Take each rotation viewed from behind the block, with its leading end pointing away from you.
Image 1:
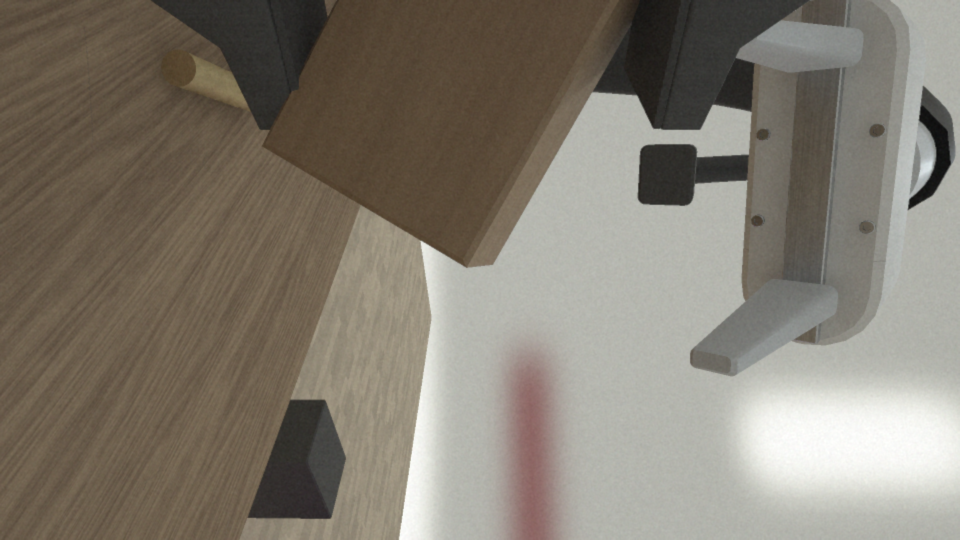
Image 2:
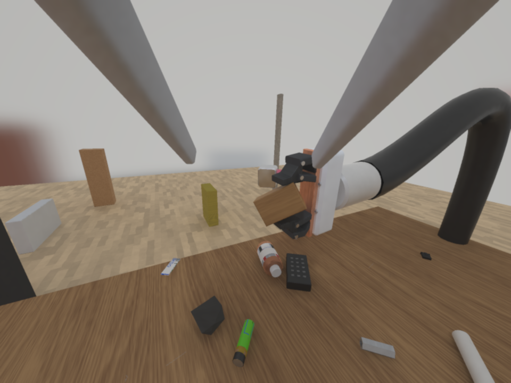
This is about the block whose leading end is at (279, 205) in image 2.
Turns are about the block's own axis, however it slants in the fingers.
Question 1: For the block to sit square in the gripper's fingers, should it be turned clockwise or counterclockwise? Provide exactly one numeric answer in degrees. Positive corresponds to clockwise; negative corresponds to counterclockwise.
-30
